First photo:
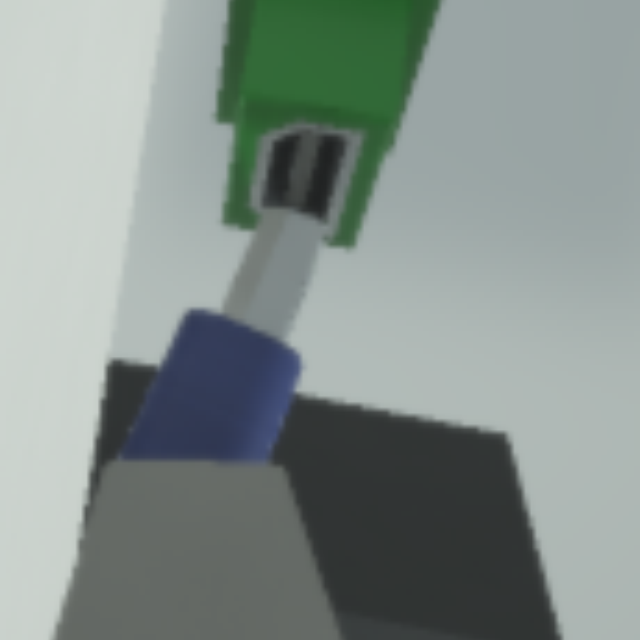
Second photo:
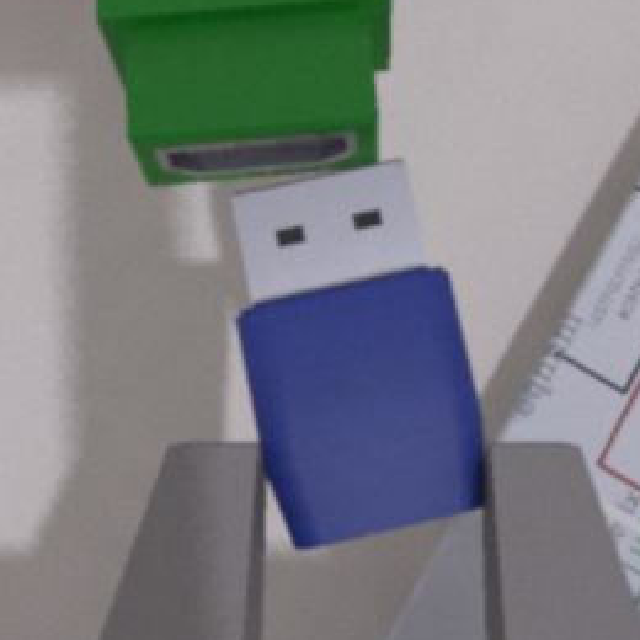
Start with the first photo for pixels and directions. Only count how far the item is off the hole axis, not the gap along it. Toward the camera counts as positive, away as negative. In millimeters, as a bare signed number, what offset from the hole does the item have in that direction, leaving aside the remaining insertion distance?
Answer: -5

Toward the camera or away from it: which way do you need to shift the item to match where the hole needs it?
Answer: Toward

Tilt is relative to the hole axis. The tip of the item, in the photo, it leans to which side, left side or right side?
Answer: right

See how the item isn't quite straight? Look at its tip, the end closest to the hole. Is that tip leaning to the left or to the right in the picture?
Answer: Right

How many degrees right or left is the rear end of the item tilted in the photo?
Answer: 13.6° left.

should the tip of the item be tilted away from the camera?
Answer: yes
